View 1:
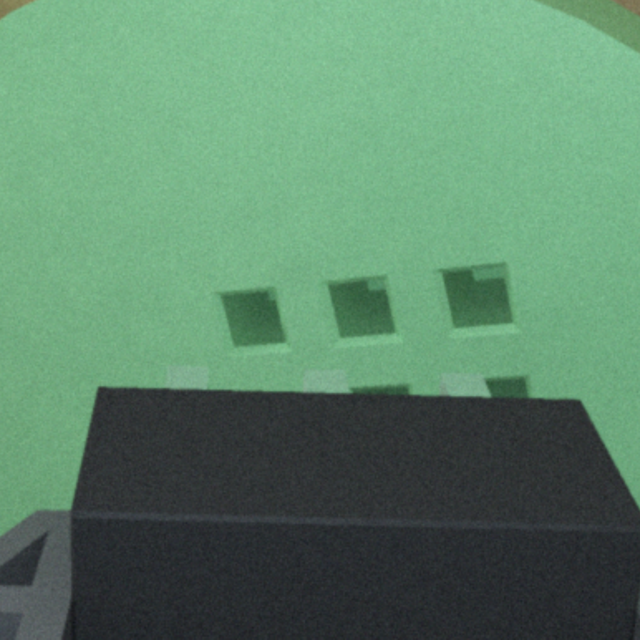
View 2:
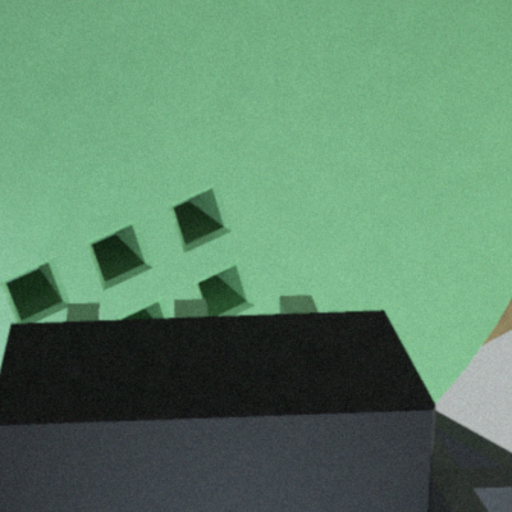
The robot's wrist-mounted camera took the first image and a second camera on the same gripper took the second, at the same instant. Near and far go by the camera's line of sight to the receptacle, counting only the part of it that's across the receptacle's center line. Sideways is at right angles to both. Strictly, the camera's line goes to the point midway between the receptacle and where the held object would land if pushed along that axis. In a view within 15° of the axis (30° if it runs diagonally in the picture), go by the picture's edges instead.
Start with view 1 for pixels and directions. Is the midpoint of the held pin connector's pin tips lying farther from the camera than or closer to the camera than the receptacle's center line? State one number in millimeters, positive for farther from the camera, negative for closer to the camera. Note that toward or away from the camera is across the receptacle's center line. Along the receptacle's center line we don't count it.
-1
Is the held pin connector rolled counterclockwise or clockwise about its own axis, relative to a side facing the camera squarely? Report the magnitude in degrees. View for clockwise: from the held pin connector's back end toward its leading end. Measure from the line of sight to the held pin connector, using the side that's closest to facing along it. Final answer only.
Clockwise, 9°
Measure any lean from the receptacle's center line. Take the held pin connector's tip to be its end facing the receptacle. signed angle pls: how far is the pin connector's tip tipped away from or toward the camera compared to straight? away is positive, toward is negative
+9°
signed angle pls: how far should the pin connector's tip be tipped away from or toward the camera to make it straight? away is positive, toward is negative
-9°
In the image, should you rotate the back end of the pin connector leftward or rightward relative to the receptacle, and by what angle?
Leftward, 17°
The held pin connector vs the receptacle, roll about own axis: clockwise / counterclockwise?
Clockwise
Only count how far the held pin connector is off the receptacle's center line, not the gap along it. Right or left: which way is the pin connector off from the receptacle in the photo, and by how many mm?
Left, 1 mm
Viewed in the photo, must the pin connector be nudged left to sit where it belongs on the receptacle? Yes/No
No
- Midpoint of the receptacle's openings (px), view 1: [372, 365]
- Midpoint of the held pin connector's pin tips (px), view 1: [320, 448]
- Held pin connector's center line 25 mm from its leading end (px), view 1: [342, 626]
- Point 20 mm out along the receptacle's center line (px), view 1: [319, 465]
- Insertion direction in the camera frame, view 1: [0.33, -0.30, 0.90]
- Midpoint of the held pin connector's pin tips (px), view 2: [191, 360]
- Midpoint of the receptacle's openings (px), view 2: [133, 293]
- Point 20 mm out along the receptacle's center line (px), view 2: [192, 358]
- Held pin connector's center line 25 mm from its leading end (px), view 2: [208, 497]
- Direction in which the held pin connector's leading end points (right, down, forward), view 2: [0.00, -0.29, 0.96]
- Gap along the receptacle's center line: 19 mm
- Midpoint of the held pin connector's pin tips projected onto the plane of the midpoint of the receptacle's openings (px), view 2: [136, 299]
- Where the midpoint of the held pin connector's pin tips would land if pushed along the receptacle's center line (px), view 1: [370, 357]
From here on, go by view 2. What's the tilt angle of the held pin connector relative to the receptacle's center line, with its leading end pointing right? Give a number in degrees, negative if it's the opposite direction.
19
